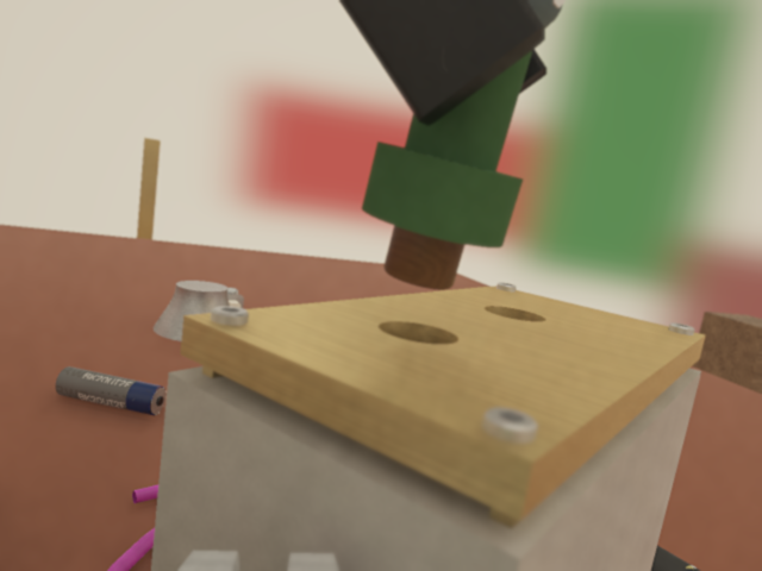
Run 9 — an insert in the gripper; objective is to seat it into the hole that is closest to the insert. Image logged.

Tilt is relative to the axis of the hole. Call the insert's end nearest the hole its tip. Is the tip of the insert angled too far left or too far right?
Too far left
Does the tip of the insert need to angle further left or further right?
Further right
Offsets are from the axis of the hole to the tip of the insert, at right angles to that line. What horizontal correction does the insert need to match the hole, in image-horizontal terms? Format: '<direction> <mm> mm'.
right 1.9 mm
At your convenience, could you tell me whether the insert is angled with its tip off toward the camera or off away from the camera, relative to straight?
Away
